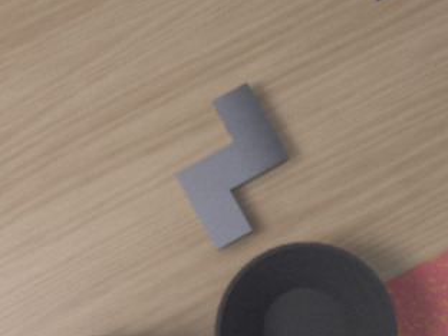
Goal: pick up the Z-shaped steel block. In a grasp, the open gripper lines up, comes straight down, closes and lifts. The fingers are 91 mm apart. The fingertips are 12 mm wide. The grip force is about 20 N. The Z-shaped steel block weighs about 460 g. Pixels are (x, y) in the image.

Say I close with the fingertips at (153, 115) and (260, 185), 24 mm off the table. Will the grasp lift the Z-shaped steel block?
No
